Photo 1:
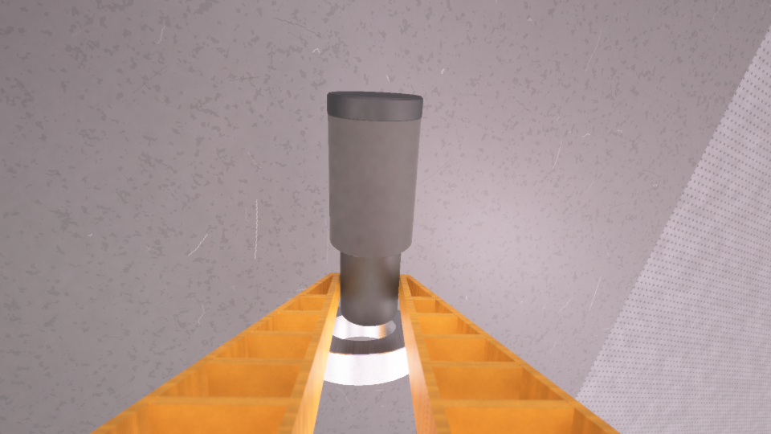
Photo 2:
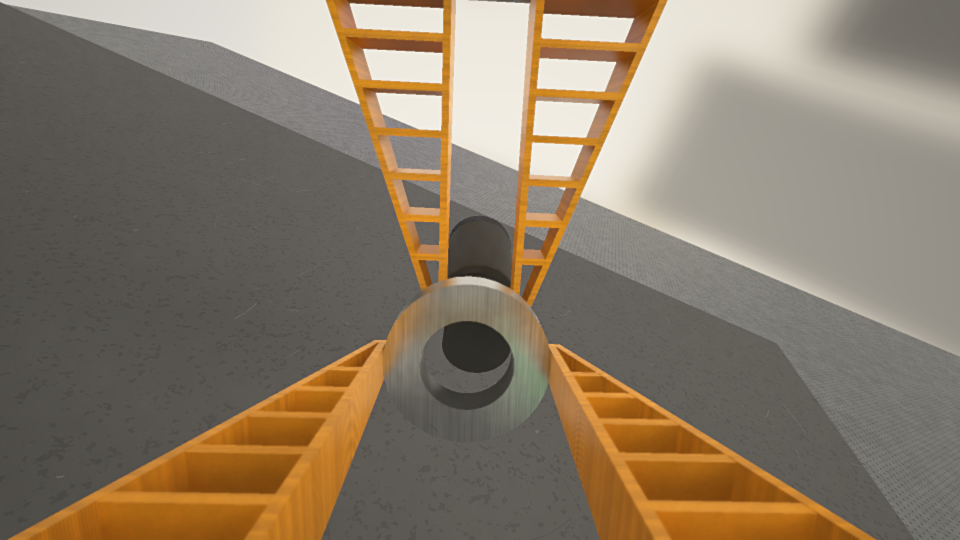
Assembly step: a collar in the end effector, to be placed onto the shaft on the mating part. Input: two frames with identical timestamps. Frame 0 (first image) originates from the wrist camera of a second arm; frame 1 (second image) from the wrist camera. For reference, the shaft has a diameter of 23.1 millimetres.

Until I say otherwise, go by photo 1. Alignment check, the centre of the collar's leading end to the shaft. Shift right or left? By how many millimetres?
Right, 2.9 mm

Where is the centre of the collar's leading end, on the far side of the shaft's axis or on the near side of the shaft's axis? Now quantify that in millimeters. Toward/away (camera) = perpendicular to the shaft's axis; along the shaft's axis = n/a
Near side, 2.4 mm

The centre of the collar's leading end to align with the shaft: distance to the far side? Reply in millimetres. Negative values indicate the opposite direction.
2.4

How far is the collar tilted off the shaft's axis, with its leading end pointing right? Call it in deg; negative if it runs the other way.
-1

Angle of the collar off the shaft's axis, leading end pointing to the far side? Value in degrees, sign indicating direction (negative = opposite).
16

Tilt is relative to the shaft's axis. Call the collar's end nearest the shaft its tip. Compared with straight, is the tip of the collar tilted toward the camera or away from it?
The tip is tilted 16° away from the camera.
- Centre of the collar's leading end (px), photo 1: (361, 325)
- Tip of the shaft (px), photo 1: (369, 307)
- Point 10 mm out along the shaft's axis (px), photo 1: (368, 327)
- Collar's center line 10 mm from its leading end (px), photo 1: (361, 349)
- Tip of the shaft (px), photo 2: (476, 345)
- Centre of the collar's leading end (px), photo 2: (467, 352)
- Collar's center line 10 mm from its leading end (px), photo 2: (467, 365)
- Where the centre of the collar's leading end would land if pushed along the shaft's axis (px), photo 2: (468, 339)
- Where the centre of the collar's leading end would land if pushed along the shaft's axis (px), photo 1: (361, 311)

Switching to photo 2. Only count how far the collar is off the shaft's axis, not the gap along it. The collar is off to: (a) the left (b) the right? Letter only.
a
